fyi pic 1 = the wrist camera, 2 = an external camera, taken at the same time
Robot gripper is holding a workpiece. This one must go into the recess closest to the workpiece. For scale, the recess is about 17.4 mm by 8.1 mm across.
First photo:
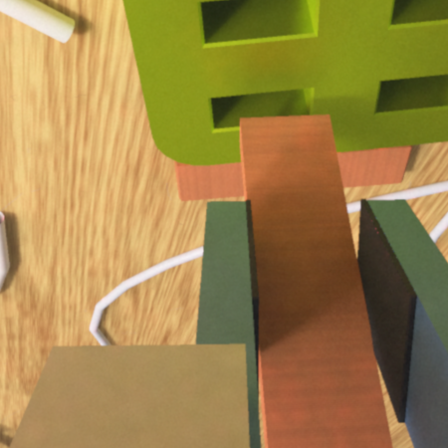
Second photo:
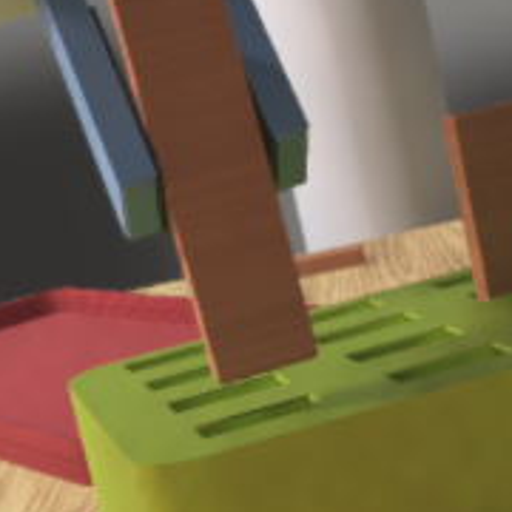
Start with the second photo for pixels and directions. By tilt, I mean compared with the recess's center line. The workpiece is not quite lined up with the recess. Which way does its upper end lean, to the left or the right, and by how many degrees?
To the left, 2.3°
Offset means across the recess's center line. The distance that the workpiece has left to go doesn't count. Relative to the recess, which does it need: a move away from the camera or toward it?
toward
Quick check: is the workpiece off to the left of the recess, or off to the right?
It's off to the right.
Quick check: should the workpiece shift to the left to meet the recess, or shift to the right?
It should shift to the left.
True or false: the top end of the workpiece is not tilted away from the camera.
False
